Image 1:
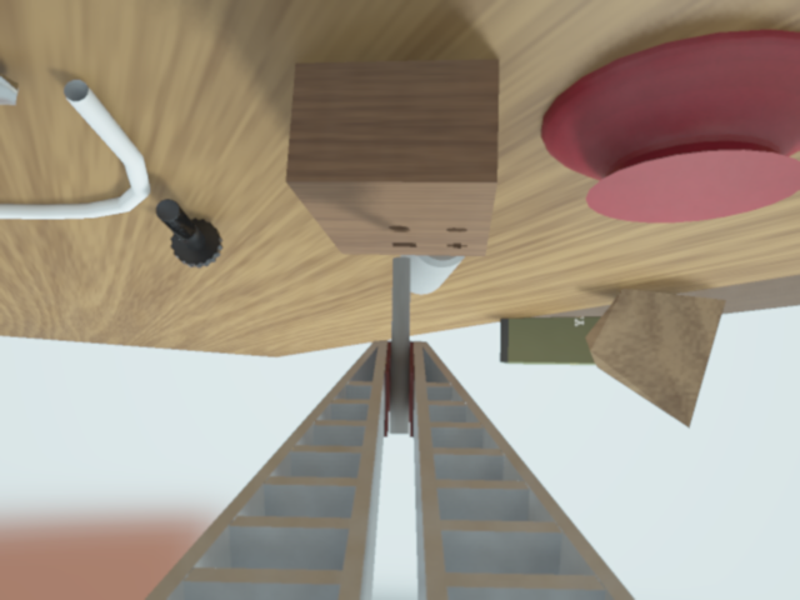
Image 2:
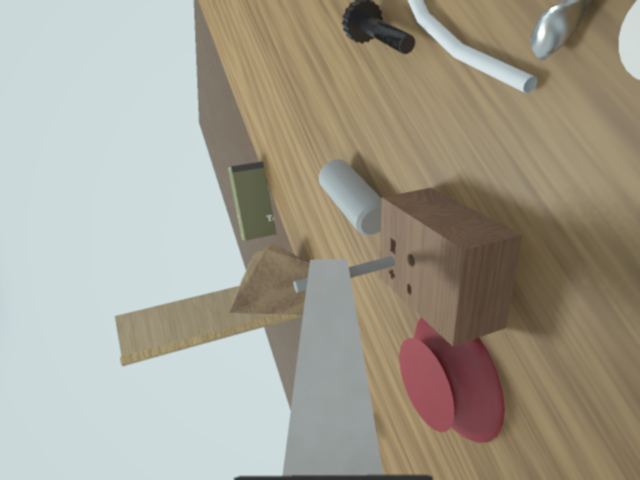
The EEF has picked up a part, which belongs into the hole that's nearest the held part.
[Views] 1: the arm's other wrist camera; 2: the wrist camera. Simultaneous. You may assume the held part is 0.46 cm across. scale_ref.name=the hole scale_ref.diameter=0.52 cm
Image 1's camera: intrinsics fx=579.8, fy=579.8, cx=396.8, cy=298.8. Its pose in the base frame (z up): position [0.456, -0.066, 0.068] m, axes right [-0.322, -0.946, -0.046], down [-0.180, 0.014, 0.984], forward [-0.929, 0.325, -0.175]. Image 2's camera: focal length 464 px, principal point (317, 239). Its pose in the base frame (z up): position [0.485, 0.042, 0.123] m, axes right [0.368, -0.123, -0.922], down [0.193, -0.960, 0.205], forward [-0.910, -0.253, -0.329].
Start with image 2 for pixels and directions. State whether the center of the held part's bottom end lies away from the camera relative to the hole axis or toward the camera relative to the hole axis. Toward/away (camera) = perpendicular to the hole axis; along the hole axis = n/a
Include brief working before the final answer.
Image 2: tip at (392, 261), hole at (410, 260)
Image 1: tip at (401, 258), hole at (398, 229)
Let g be the gap along the axis, d the offset away from image 2's camera, and s the offset downward in image 2
s ≈ -1.6 mm
In image 2 it looks 7.4 mm out along the axis: 0.87 g + 0.49 d = 7.4
In image 1 it looks 1.1 mm across the axis (right is positive): 0.65 d + 0.76 s = 1.1
Solving: g = 6.5 mm, d = 3.6 mm
So: away
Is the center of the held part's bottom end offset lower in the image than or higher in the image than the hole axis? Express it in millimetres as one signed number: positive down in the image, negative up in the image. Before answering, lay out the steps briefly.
Tip at (392, 261), hole at (410, 260)
Gap along the axis ≈ 6.5 mm
Pushed straight in, it lands at (405, 257)
Its miss has a component of 3.7 px up in the image
Scale that way ≈ 2.4 px/mm
Offset = 3.7 / 2.4 = 1.5 mm
So: -1.5
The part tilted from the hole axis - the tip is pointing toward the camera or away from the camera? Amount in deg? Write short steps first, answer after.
If it were straight, the part would be seen about 63° from end-on
It's seen about 64° from end-on
Its rear end leans 64 - 63 = 1° away from the camera, so its tip points toward the camera
So: toward, 1°
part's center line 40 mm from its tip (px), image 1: (399, 421)
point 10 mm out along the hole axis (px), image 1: (396, 268)
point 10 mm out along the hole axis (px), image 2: (389, 265)
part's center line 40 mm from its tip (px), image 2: (302, 285)
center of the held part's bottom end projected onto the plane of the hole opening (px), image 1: (402, 233)
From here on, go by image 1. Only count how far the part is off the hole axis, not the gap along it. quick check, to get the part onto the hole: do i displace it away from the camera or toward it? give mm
toward the camera, 3.8 mm
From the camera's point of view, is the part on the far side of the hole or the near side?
The far side
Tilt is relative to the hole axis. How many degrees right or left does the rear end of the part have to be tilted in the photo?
2° left.
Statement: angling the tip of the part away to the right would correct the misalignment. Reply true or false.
true
